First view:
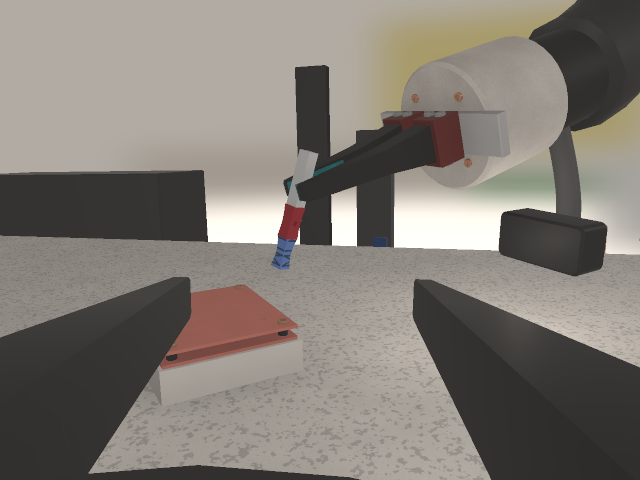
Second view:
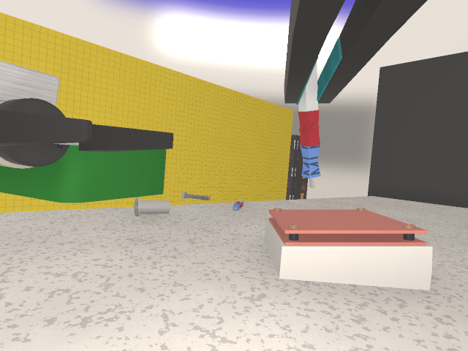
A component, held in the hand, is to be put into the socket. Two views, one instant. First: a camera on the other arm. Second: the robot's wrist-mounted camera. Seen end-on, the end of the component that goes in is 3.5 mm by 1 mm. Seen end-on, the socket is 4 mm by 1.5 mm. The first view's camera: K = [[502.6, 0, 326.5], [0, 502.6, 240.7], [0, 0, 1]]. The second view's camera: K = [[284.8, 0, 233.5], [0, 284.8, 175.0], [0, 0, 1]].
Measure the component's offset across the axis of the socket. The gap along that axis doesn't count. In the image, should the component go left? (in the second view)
Yes

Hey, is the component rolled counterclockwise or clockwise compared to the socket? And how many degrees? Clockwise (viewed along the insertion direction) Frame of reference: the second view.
Hard to tell from this view: somewhere between 3.0° counterclockwise and 38.0° counterclockwise. I'd look again from closer, or from another side.

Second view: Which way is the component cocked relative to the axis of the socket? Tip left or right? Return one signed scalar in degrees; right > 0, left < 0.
+2.7

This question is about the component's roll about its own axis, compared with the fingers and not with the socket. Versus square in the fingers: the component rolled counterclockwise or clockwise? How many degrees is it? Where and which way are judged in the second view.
Hard to tell from this view: probably between 10.0° clockwise and 25.0° counterclockwise. I'd look again from closer, or from another side.

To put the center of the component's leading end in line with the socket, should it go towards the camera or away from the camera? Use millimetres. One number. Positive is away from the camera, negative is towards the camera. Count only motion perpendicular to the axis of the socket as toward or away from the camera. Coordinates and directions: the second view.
+8.2

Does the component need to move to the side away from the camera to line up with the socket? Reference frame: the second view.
Yes

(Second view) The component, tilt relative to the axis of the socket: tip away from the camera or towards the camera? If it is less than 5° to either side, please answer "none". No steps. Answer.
away

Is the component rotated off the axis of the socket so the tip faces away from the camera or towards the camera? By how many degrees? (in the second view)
13.4° away
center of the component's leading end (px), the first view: (277, 278)
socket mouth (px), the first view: (261, 319)
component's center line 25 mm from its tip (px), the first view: (289, 230)
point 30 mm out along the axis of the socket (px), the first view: (261, 262)
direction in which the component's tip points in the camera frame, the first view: [-0.26, 0.94, 0.21]
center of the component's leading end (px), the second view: (311, 187)
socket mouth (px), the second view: (307, 224)
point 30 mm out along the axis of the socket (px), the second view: (307, 168)
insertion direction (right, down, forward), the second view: [0.00, 1.00, 0.04]
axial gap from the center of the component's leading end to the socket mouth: 20.8 mm
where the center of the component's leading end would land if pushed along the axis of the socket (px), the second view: (311, 228)
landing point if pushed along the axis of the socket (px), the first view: (277, 316)
